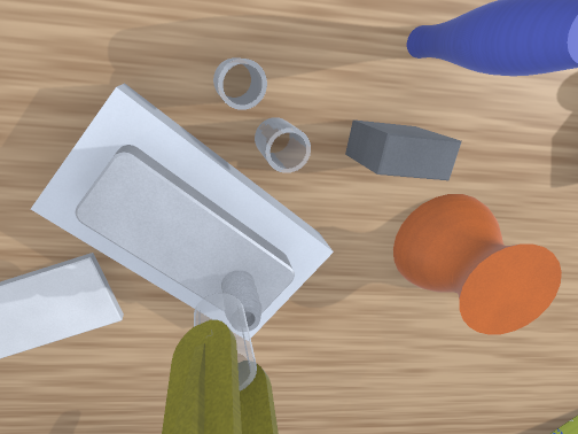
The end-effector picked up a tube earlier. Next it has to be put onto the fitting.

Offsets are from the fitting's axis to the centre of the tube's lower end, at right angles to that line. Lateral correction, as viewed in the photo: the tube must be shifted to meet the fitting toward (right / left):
Right

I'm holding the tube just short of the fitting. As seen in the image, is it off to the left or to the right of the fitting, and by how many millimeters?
To the left, 8.7 mm

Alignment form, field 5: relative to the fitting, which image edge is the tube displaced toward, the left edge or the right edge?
Left edge

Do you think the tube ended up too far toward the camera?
Yes
